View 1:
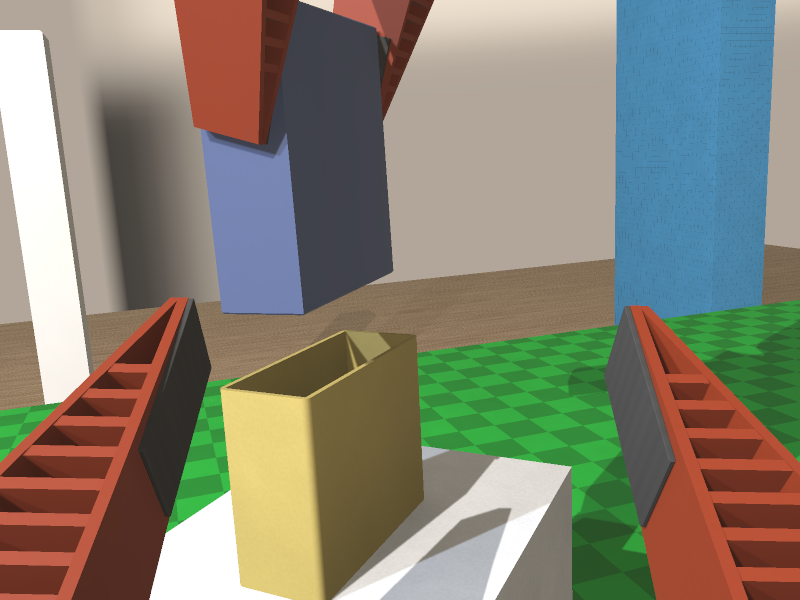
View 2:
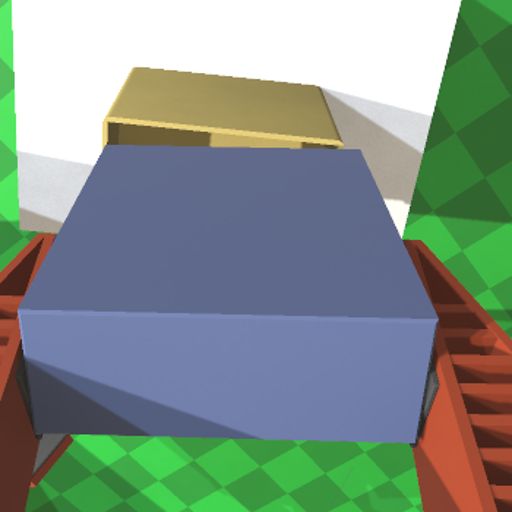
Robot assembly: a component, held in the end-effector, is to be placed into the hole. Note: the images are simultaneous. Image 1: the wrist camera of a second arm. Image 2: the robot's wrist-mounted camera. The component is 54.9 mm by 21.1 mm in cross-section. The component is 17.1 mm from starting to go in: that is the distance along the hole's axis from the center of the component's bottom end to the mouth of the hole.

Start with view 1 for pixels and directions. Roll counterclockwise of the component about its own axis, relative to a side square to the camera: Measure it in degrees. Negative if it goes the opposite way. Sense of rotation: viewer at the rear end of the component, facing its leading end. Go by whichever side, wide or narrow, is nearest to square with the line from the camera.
-28
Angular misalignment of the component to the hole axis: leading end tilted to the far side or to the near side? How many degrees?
0°
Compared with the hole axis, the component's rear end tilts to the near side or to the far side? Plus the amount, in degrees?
0°
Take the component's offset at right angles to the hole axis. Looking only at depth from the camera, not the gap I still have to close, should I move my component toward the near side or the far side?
Toward the near side.
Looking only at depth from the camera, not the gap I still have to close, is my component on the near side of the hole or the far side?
It's on the far side.
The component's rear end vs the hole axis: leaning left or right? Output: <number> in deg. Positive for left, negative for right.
1
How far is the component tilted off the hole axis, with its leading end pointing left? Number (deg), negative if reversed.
-1
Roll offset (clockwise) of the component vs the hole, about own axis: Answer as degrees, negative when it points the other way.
-5
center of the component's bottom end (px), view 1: [317, 291]
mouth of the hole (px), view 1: [328, 359]
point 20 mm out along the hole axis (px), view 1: [323, 282]
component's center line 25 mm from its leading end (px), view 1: [308, 193]
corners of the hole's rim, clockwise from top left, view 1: [224, 388], [345, 331], [412, 335], [305, 397]
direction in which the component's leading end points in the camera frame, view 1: [0.07, 0.98, 0.20]
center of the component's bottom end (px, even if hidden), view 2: [231, 191]
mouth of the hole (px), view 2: [219, 175]
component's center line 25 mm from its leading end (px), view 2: [230, 242]
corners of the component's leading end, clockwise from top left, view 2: [108, 145], [357, 150], [349, 234], [113, 229]
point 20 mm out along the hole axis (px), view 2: [217, 210]
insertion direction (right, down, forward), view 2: [0.02, -0.46, 0.89]
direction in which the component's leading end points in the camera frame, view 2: [0.03, -0.44, 0.90]
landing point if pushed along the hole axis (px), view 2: [232, 163]
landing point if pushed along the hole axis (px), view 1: [322, 355]
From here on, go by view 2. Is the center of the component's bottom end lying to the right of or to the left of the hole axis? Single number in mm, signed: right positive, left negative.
3.0
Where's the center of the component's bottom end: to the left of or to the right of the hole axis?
right
